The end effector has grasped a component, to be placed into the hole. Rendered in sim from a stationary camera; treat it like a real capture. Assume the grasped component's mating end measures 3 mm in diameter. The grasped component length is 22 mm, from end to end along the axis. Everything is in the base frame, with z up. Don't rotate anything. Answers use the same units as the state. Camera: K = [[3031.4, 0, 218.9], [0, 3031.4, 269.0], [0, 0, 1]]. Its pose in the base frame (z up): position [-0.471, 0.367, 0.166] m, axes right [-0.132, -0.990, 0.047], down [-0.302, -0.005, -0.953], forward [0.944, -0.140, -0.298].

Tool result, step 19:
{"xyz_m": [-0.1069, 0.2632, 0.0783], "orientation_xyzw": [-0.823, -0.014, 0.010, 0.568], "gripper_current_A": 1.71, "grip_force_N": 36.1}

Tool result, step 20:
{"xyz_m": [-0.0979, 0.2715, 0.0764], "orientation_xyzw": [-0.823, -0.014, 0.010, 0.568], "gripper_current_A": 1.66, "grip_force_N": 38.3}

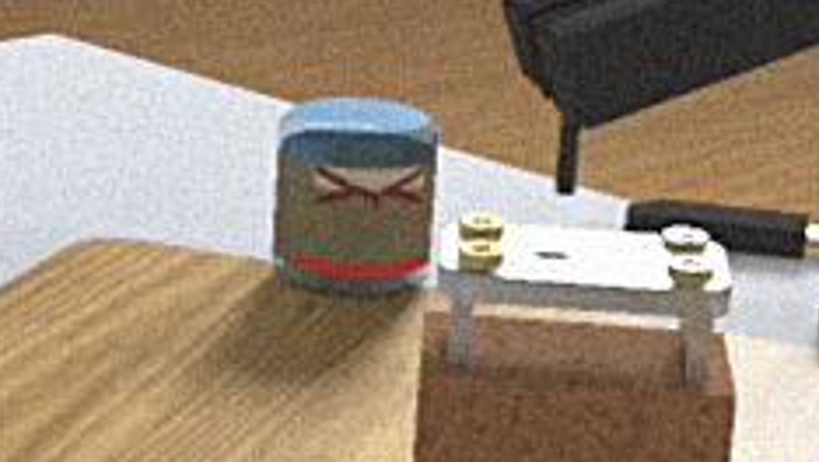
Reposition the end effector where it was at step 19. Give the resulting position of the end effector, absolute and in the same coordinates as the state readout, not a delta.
[-0.1069, 0.2632, 0.0783]
